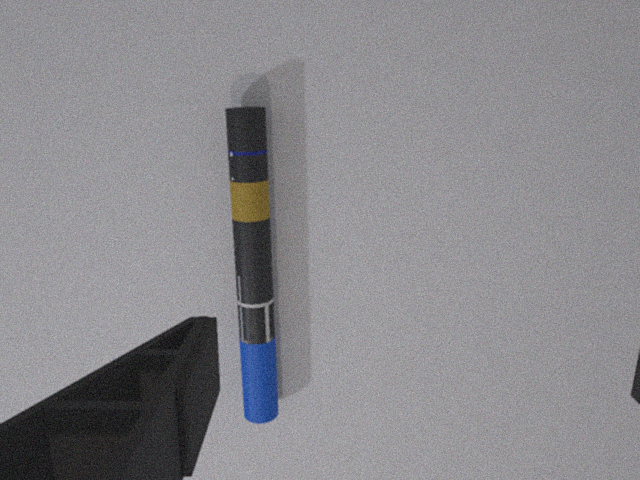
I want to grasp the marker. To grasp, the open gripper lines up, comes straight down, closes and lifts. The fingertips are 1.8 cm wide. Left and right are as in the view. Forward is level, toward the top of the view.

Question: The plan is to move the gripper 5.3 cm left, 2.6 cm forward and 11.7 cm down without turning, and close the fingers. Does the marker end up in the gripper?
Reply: Yes.

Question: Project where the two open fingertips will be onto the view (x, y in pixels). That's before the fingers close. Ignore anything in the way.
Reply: (138, 156) and (360, 159)

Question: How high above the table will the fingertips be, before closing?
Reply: 0.8 cm
